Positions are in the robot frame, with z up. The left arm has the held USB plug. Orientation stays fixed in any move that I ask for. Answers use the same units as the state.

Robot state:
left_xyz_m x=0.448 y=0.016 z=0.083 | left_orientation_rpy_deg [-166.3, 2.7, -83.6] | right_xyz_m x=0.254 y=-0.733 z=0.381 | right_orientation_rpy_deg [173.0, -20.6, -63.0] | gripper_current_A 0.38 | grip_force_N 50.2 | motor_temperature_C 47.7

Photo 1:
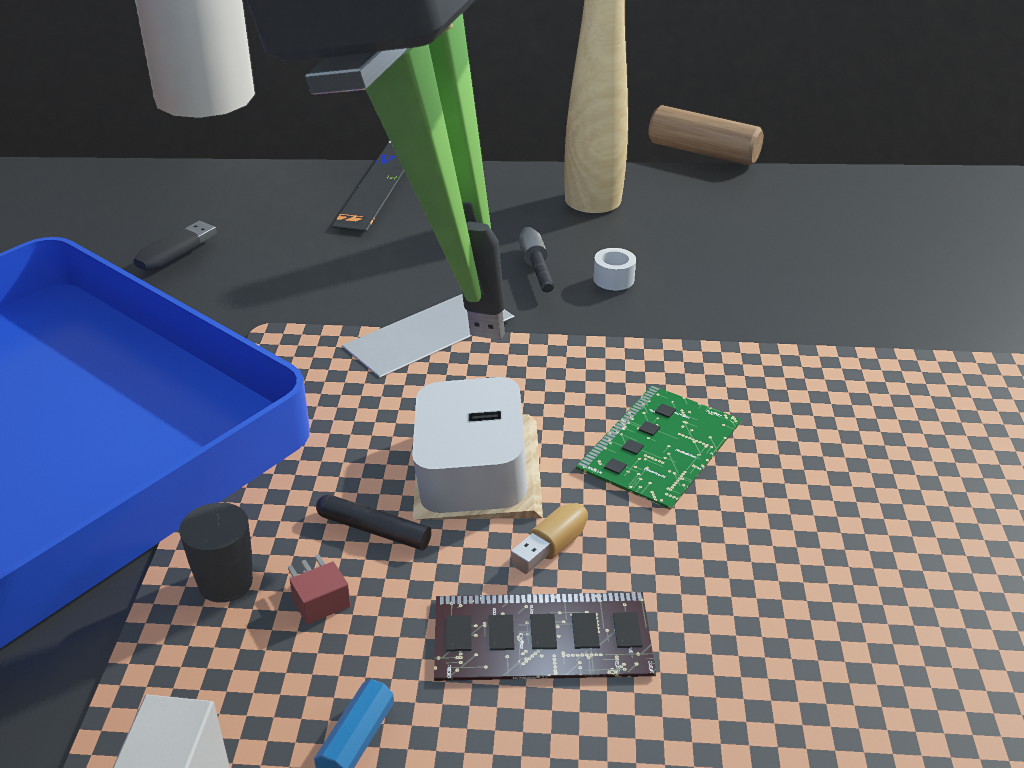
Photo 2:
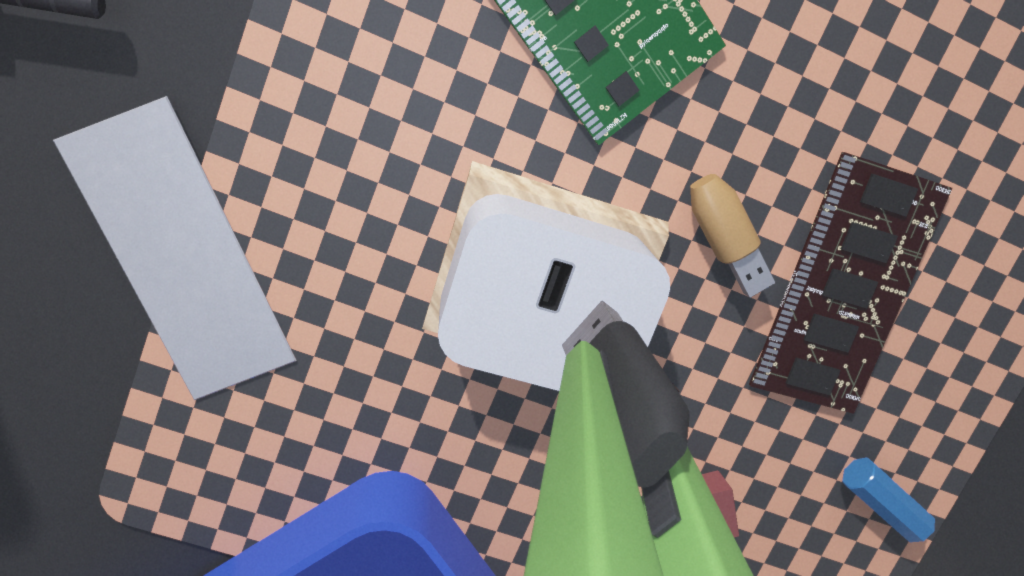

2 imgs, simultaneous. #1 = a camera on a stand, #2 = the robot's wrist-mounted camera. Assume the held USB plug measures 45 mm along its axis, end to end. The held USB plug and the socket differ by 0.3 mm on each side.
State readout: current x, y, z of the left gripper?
x=0.448 y=0.016 z=0.083

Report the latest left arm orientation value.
[-166.3, 2.7, -83.6]
